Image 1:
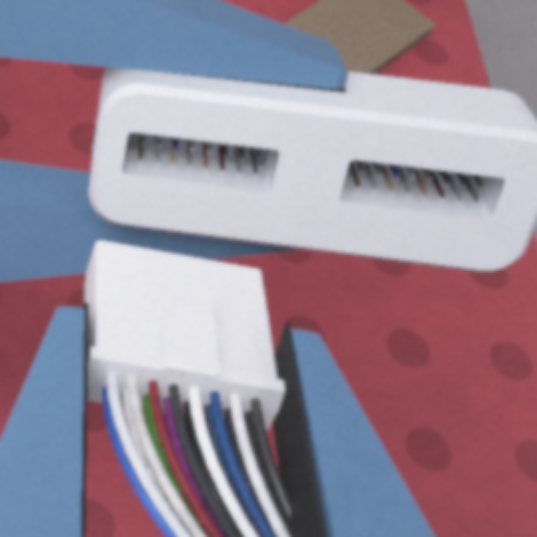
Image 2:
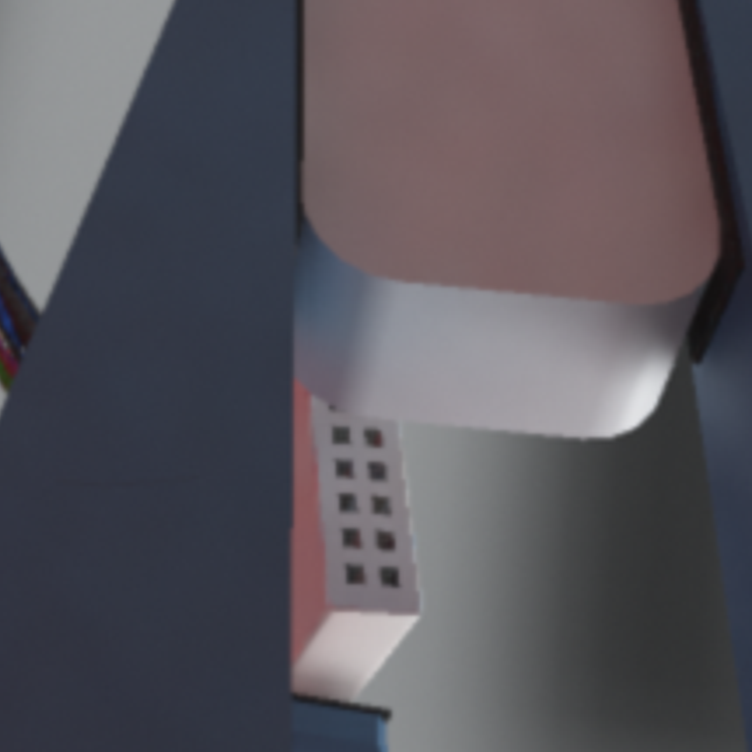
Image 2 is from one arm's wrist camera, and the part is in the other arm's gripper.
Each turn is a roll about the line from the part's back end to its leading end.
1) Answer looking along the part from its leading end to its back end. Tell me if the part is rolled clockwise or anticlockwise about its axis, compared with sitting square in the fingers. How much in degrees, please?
Anticlockwise, 6 degrees

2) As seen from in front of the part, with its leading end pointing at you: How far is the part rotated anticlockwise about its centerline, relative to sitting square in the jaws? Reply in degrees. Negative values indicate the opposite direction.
6
